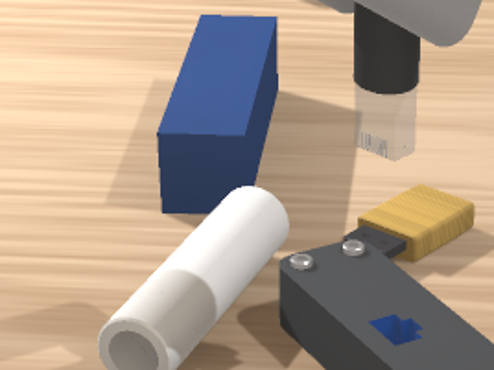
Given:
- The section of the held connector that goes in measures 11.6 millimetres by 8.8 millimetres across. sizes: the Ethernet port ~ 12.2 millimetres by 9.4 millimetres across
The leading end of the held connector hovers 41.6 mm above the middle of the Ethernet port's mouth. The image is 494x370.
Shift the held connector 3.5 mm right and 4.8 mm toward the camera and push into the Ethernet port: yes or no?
No. Twist the held connector 17 deg clockwise, as seen from its top. Then make that move, and push it straight in.
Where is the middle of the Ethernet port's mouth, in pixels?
(395, 329)
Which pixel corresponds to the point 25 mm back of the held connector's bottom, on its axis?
(387, 36)
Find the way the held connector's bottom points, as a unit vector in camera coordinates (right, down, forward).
[0.00, 0.80, 0.60]
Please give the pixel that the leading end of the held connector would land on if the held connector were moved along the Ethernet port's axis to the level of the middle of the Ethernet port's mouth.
(380, 318)
